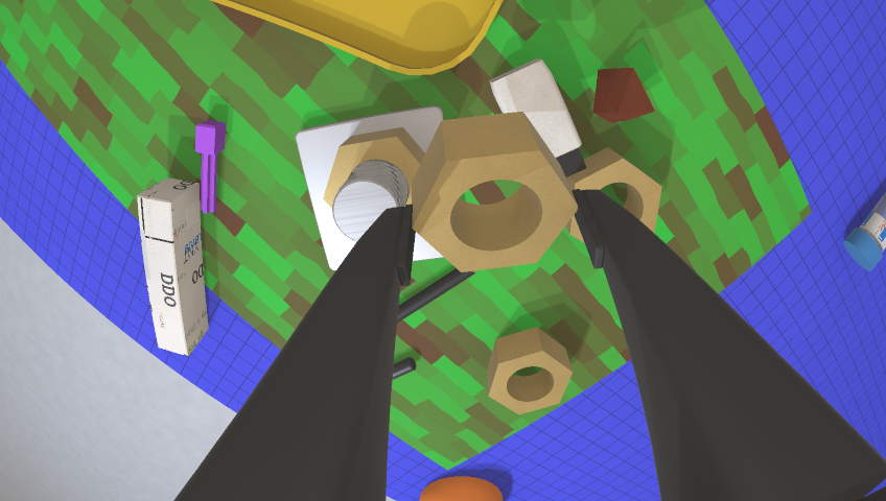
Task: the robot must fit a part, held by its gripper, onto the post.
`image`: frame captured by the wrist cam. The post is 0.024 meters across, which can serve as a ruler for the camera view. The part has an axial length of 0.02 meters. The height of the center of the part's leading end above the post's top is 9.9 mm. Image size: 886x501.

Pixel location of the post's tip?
[365, 212]
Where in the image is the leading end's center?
[486, 172]
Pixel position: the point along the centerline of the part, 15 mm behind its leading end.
[493, 204]
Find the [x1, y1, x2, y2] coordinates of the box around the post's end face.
[333, 181, 397, 242]
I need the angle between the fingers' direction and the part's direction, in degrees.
8
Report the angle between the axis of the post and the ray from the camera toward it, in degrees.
24
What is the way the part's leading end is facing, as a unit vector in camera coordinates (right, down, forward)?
[-0.06, -0.70, 0.71]
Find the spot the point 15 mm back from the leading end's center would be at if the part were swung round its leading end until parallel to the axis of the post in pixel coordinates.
[489, 188]
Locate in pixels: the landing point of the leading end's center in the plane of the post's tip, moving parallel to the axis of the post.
[484, 164]
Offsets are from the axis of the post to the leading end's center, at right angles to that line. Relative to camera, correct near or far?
Far
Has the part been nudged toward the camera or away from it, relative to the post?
Toward it
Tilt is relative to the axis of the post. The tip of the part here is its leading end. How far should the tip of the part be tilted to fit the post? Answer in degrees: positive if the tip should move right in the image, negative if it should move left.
+9°
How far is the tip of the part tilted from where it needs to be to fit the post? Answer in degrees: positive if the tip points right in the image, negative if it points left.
-9°
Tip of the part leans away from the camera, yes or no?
No
